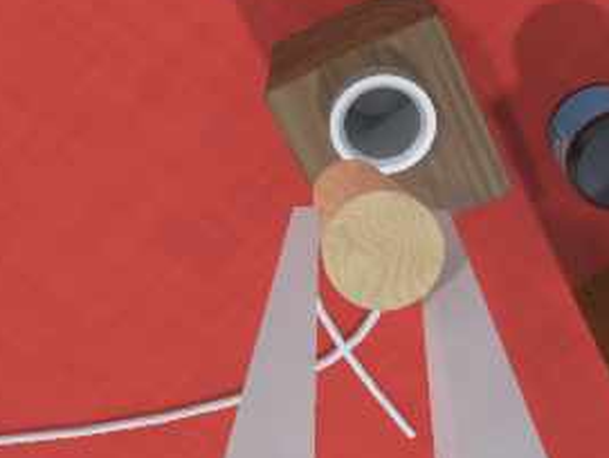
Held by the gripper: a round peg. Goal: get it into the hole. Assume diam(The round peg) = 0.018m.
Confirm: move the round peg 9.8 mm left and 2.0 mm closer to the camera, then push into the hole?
Not yet. That move goes the wrong way. Tilt the round peg's rear end 4 degrees left and 19 degrees farther from the camera, pivoting on its leading end. Shift the round peg 9.8 mm right and 2.0 mm closer to the camera. Then push it straight in.
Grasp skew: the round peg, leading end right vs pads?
No
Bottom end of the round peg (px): (351, 197)
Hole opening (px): (382, 126)
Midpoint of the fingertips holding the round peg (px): (369, 225)
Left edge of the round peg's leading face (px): (313, 202)
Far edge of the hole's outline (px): (387, 161)
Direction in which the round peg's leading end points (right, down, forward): [0.03, -0.12, 0.99]
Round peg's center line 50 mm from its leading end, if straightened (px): (361, 315)
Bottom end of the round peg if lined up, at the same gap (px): (393, 184)
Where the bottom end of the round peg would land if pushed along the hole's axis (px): (347, 137)
